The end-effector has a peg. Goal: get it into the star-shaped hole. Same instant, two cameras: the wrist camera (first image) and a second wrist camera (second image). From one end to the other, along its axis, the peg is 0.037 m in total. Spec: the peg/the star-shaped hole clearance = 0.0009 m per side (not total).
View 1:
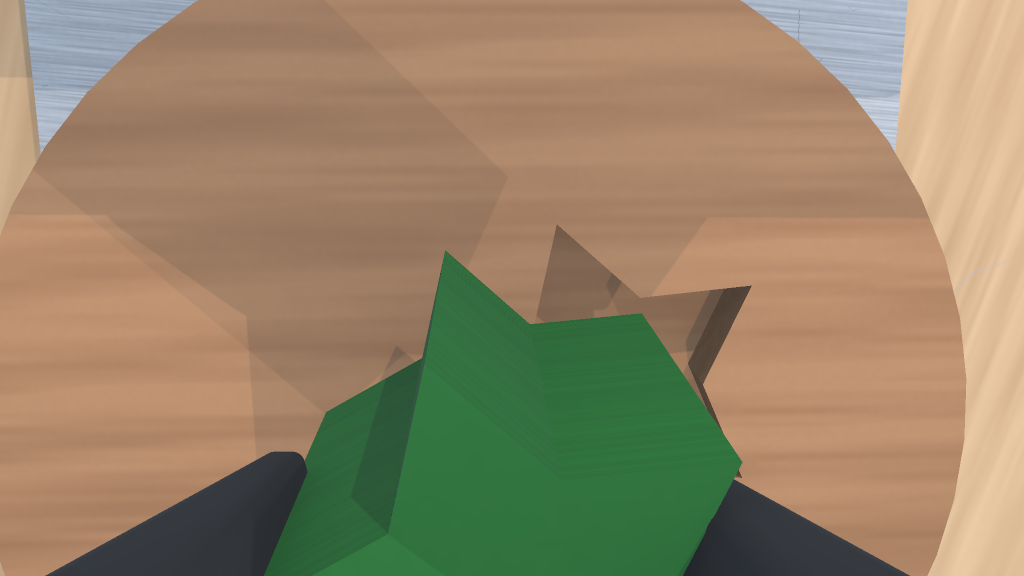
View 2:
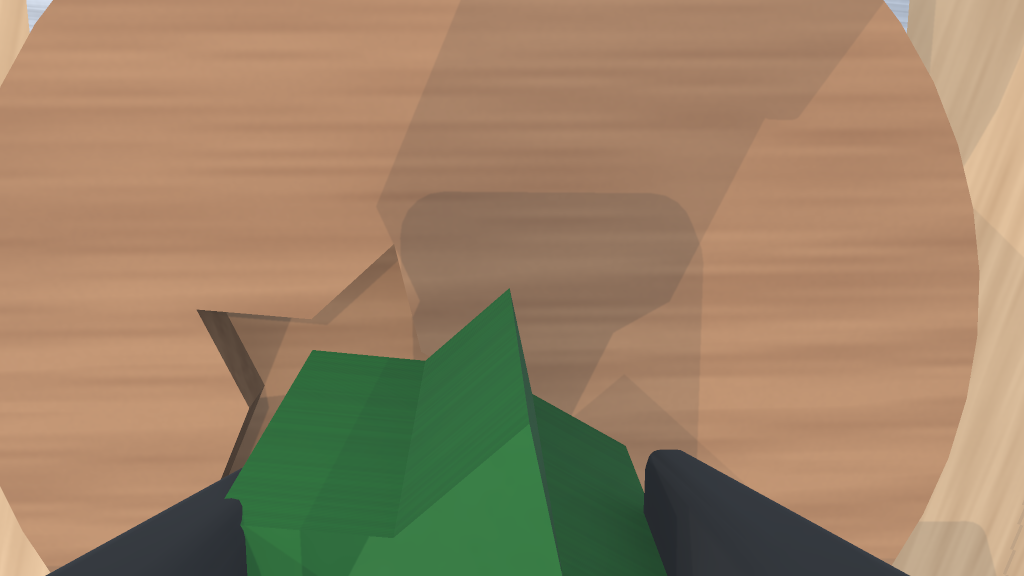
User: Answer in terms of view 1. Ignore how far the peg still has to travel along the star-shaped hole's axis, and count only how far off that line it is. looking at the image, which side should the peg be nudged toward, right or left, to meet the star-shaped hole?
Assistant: right

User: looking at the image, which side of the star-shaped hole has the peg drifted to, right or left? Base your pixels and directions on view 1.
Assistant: left

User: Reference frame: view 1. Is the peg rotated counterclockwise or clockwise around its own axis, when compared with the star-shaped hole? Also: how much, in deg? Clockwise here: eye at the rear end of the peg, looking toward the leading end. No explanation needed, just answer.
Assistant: clockwise, 0.7°

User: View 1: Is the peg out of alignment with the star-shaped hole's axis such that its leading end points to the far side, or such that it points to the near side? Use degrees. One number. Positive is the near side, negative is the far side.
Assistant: 0.0

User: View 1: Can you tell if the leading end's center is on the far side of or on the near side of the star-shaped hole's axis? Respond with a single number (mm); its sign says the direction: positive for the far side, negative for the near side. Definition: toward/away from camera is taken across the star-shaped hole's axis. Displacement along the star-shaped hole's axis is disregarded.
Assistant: -4

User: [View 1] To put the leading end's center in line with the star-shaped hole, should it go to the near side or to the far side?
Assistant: far side

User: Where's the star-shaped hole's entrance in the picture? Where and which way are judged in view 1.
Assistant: [608, 385]

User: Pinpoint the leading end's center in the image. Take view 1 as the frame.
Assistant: [499, 411]

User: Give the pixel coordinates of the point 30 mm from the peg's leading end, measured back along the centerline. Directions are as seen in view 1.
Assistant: [509, 561]

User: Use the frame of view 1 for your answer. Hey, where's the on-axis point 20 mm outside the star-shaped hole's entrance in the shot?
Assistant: [638, 457]

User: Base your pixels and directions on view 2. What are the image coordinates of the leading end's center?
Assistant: [455, 446]

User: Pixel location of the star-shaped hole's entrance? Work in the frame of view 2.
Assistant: [345, 406]

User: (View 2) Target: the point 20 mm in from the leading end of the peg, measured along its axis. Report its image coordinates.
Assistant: [449, 542]

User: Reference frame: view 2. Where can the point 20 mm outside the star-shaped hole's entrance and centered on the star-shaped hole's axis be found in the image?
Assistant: [315, 483]

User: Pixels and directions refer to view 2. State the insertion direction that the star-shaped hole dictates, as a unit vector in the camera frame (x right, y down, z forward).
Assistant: [-0.04, -0.22, 0.98]

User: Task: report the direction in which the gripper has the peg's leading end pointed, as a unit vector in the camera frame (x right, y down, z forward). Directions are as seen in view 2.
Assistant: [-0.04, -0.22, 0.98]

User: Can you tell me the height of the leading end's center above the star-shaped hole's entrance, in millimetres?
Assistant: 10 mm

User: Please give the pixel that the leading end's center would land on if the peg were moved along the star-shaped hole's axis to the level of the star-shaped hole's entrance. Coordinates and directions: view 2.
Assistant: [457, 412]

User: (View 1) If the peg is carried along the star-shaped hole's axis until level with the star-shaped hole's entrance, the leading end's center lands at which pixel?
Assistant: [497, 380]
